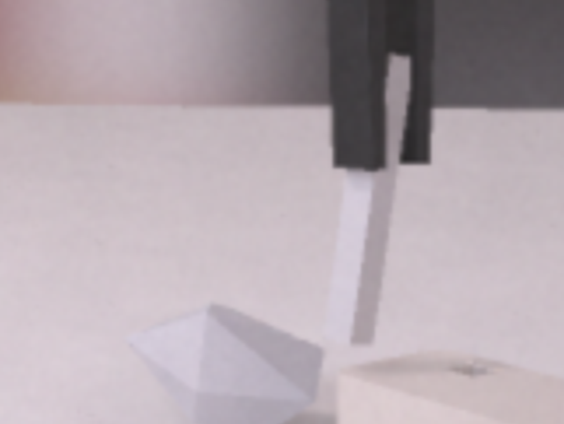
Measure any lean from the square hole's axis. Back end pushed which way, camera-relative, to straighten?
Toward the camera.
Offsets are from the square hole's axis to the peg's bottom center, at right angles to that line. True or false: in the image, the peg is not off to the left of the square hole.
False
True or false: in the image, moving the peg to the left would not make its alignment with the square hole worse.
False
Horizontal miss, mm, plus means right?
-29.1 mm
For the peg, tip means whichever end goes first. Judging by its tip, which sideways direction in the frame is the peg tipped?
Left
